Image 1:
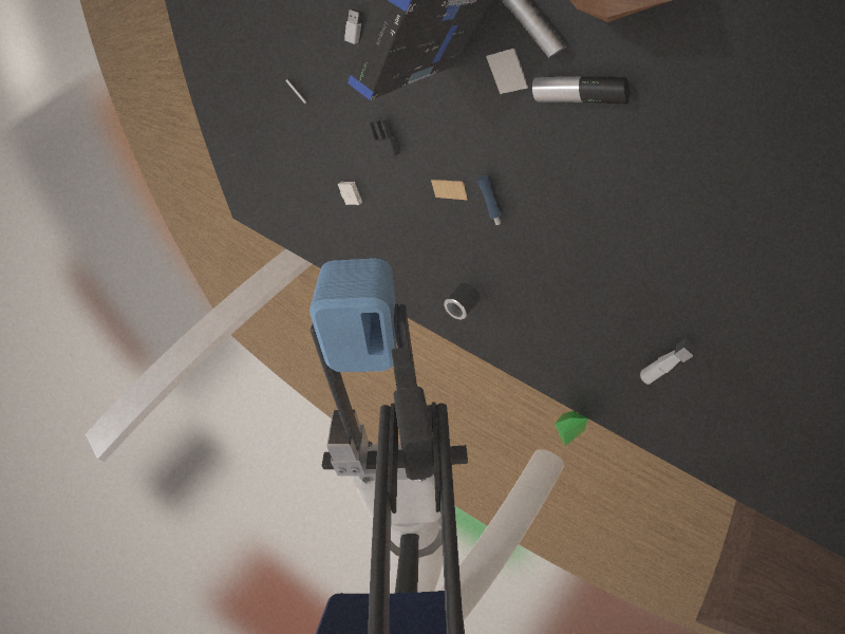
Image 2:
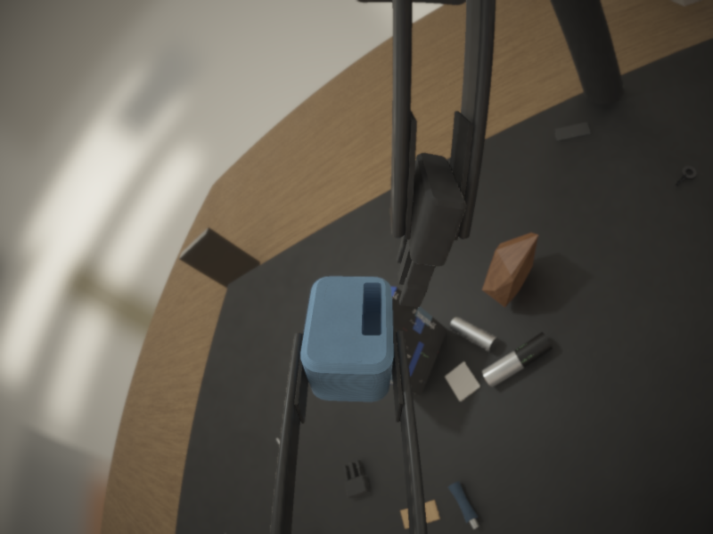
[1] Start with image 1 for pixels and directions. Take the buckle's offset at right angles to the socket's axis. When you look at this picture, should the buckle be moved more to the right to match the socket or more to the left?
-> left
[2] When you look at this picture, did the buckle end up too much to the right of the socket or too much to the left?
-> right
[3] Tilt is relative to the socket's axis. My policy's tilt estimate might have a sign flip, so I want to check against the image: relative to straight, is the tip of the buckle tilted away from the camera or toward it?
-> The tip is tilted away from the camera.
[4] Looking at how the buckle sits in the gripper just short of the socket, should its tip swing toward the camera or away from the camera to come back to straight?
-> Its tip should swing 3.1° toward the camera.
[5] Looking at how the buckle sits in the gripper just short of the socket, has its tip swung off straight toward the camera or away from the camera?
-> Its tip has swung 3.1° away from the camera.
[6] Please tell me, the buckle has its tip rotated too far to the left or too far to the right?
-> Too far to the left.
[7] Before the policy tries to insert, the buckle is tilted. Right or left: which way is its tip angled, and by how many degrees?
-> Left, 8.1 degrees
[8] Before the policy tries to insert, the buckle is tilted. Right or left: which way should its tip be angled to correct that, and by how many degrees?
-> Right, 8.1 degrees
